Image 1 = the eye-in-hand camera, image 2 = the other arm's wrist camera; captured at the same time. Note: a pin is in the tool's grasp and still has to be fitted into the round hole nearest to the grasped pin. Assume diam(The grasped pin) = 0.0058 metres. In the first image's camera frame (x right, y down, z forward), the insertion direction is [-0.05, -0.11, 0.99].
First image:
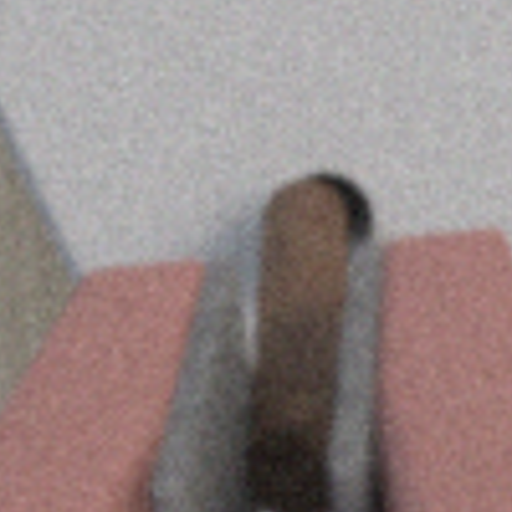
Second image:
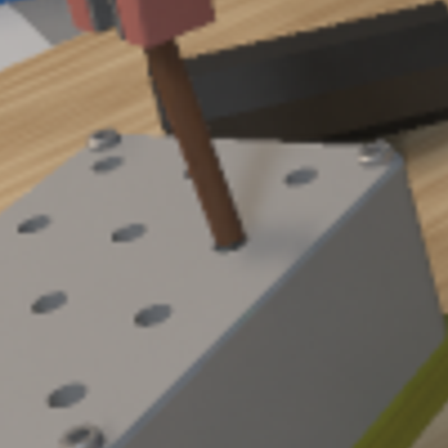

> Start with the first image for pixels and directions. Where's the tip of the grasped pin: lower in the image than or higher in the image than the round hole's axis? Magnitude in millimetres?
0 mm
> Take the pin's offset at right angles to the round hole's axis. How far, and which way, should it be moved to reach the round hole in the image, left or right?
1 mm right
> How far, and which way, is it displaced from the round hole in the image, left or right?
1 mm left
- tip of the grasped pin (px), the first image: (303,219)
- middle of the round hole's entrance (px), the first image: (324,220)
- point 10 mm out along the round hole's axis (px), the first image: (316,256)
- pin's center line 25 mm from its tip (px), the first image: (304,315)
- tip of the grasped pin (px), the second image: (230,238)
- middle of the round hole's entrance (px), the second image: (231,242)
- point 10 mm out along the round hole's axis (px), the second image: (214,193)
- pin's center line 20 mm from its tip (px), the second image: (192,136)
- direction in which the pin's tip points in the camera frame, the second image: [0.25, 0.80, 0.55]
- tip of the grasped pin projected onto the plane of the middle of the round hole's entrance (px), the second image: (232,245)
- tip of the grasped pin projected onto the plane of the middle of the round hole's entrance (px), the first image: (304,214)
